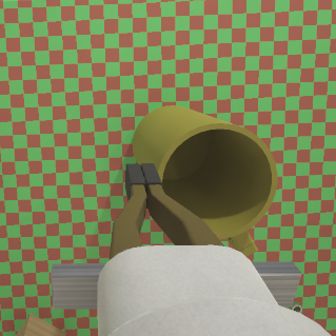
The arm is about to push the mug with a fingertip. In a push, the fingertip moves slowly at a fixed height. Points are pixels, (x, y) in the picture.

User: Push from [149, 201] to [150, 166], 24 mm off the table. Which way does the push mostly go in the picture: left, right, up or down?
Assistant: up

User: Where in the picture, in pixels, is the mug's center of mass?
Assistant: [190, 163]

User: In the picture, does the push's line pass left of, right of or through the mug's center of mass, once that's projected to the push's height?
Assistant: Left of it

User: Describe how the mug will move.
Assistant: It slides, and turns clockwise by about 20° (seen from above).
